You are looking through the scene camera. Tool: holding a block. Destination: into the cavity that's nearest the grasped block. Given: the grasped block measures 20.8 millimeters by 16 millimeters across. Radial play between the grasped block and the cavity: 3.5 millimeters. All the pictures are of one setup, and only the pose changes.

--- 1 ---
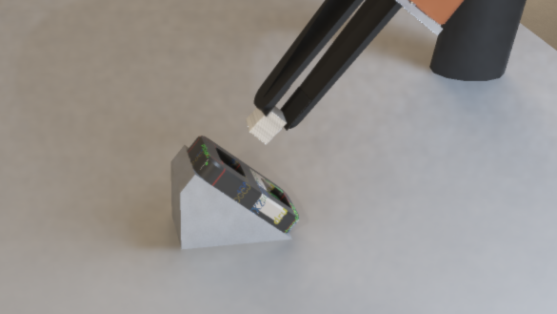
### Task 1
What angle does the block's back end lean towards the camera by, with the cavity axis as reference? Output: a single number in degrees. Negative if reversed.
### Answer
+4
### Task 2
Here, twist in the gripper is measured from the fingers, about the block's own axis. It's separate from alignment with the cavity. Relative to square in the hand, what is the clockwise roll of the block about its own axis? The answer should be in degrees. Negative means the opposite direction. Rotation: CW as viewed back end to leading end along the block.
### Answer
+9
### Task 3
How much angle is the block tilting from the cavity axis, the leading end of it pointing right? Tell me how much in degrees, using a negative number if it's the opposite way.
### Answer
-4
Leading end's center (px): [255, 132]
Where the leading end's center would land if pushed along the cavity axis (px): [229, 165]
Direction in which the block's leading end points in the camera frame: [-0.67, 0.72, 0.17]

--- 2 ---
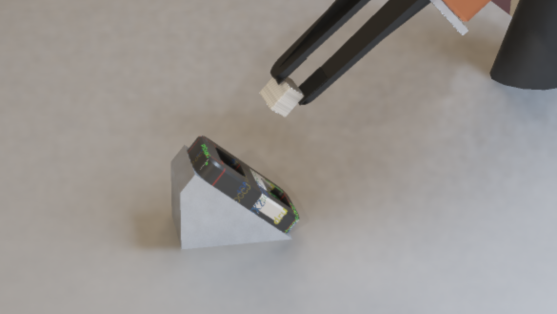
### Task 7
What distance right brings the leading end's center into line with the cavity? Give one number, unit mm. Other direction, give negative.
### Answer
+2
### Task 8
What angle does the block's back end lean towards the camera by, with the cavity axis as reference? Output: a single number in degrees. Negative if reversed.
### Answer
+5
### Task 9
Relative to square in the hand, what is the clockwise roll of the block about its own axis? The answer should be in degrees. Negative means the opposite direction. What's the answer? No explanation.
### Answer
-21
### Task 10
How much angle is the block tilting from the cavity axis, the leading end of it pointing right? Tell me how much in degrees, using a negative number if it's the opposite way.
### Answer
-2
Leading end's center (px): [272, 105]
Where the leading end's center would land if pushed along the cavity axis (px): [228, 158]
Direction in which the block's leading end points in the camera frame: [-0.64, 0.74, 0.20]

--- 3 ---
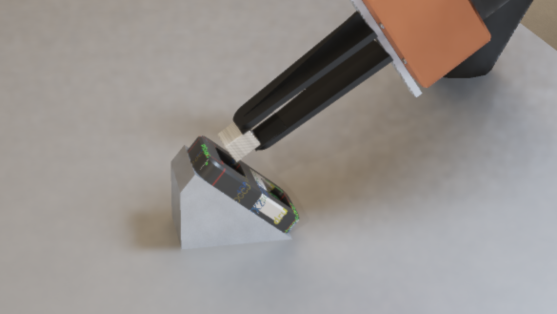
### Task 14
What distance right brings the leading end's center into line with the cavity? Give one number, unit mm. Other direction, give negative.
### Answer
+8
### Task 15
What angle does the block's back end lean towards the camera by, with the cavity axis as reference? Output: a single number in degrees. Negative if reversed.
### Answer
-7
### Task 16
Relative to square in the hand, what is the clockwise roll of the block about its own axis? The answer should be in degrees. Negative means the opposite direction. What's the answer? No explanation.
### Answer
+1
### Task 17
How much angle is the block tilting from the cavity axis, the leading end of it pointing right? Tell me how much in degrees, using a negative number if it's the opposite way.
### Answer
-14
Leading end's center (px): [227, 148]
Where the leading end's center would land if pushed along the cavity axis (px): [221, 154]
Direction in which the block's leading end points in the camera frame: [-0.80, 0.60, -0.01]

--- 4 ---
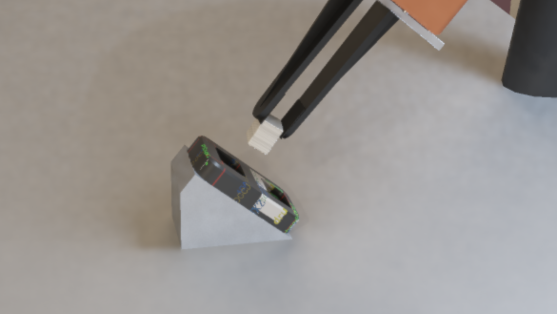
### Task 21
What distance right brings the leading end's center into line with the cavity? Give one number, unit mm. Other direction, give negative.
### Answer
-6
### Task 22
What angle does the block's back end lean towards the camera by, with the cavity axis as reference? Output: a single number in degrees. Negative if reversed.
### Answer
+7
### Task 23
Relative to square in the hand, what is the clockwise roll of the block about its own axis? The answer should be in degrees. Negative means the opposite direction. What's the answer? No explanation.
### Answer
+2
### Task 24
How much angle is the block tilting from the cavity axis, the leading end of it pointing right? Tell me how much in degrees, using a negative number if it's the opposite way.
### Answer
+5
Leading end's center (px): [256, 143]
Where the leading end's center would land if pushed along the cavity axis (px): [236, 168]
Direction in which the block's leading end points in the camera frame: [-0.54, 0.81, 0.23]

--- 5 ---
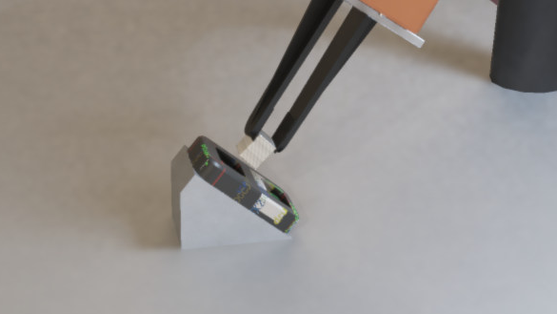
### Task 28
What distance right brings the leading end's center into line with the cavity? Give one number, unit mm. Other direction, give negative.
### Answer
-6
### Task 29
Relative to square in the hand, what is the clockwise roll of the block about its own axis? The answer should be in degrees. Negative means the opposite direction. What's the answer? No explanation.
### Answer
0
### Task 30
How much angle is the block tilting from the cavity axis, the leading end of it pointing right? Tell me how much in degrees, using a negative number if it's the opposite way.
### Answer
-5
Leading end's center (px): [245, 157]
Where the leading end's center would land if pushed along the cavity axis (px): [237, 167]
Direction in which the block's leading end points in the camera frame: [-0.69, 0.72, 0.10]

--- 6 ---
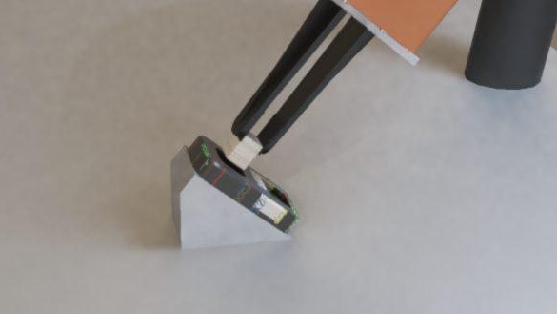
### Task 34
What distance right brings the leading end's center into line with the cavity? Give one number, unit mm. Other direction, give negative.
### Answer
0
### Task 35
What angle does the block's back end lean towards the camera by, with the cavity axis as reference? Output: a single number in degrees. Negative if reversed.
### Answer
0
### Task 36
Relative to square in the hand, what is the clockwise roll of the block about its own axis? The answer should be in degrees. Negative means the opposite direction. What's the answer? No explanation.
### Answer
0
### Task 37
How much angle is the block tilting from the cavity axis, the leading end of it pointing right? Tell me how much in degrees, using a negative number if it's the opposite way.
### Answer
0
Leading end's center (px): [232, 158]
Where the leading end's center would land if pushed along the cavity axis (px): [230, 161]
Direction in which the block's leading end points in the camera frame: [-0.62, 0.77, 0.11]

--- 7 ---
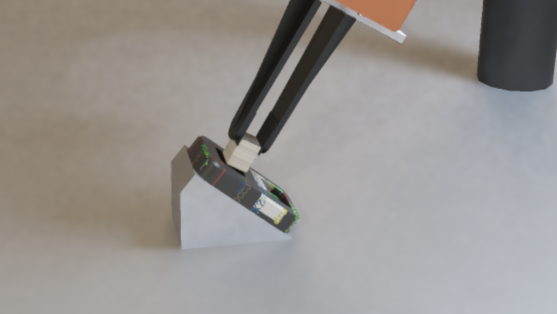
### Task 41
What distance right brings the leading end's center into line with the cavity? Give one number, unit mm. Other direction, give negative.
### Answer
-2
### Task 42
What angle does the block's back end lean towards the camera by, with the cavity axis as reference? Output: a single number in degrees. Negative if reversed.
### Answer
+5
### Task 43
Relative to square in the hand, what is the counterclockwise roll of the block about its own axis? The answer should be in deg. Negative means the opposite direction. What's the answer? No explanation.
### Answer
0
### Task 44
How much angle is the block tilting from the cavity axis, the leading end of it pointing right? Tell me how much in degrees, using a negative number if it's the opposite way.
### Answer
+9
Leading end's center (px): [234, 162]
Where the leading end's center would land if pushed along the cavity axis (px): [233, 164]
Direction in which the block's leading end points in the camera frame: [-0.49, 0.85, 0.18]

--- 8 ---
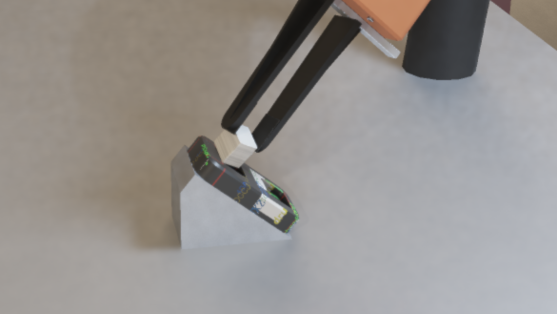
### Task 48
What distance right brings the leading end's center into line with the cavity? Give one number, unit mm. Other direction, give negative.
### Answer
+5
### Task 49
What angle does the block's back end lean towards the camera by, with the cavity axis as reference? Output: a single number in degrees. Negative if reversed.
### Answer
+15
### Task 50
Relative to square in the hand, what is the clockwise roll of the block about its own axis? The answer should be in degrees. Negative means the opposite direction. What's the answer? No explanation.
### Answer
-20
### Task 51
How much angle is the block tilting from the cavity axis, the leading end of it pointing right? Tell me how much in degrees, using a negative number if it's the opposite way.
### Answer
-4
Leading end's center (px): [226, 154]
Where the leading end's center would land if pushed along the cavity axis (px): [223, 158]
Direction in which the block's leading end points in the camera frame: [-0.63, 0.69, 0.36]
